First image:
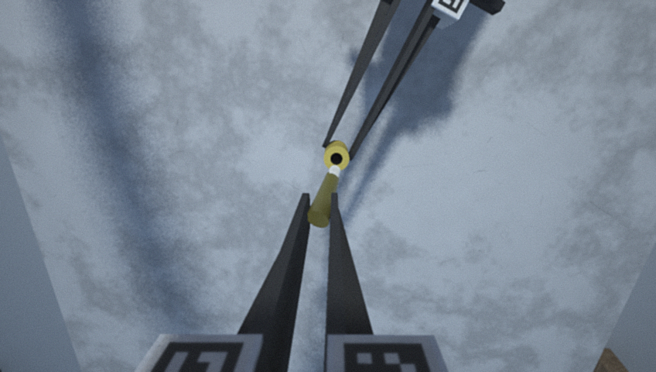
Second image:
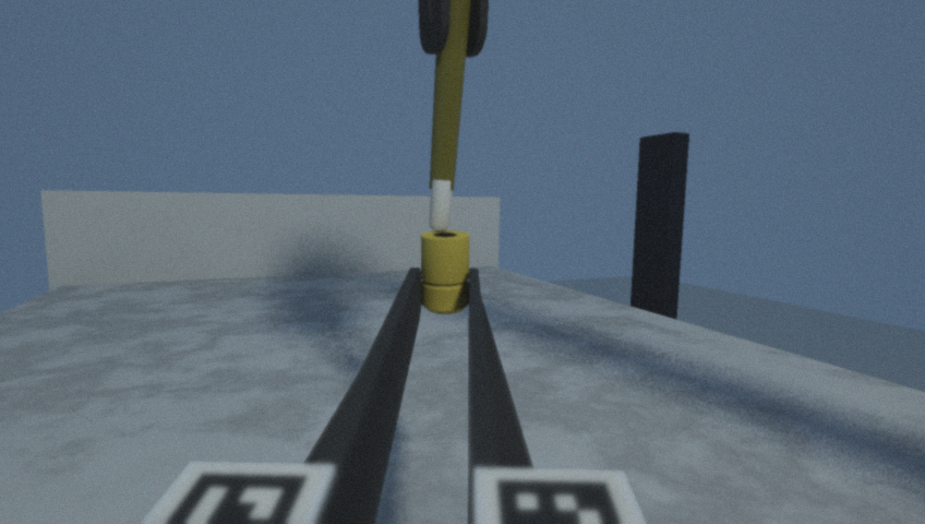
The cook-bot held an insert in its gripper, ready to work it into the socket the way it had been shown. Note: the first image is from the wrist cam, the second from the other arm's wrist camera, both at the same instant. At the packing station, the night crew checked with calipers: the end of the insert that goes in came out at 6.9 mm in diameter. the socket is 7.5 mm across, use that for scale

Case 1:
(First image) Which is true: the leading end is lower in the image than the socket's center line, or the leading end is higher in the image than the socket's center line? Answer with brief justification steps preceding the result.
Leading end at (335, 170), socket at (336, 158)
Gap along the axis ≈ 0.4 mm
Pushed straight in, it lands at (335, 169)
Its miss has a component of 11.2 px down in the image
Scale that way ≈ 1.64 px/mm
Offset = 11.2 / 1.64 = 6.8 mm
=> lower

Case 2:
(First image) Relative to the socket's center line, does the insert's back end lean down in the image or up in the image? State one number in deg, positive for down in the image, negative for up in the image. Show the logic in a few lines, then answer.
Leading end at (335, 170)
50 mm back along its center line: (324, 201)
If it were straight, that would be at (335, 196)
The difference has a component of 4.9 px down in the image
At about 2.07 px/mm, that's 4.9 / 2.07 = 2.4 mm
Its back end leans asin(2.4 / 50) = 3° that way, so its leading end points up in the image
=> 3

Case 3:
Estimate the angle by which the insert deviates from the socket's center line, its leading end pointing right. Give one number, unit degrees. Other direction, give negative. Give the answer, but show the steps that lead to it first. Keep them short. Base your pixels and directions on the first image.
Leading end at (335, 170)
50 mm back along its center line: (324, 201)
If it were straight, that would be at (335, 196)
The difference has a component of 11.0 px left
At about 2.18 px/mm, that's 11.0 / 2.18 = 5.0 mm
Its back end leans asin(5.0 / 50) = 6° that way, so its leading end points right
=> 6

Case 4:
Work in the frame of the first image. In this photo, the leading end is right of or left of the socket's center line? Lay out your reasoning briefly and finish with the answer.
Leading end at (335, 170), socket at (336, 158)
Gap along the axis ≈ 0.4 mm
Pushed straight in, it lands at (335, 169)
Its miss has a component of 1.2 px left
Scale that way ≈ 1.68 px/mm
Offset = 1.2 / 1.68 = 0.7 mm
=> left
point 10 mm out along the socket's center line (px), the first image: (336, 162)
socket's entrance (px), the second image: (445, 234)
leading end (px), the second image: (438, 229)
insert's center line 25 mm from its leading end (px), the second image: (444, 150)
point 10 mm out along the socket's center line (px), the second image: (445, 202)
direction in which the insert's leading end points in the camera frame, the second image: [-0.07, 0.98, 0.16]
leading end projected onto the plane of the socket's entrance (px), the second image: (438, 230)

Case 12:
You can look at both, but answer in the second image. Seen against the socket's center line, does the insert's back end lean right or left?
right

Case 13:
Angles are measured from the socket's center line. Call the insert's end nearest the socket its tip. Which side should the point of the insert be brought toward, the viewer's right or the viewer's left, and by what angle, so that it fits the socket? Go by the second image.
The viewer's right, 4°
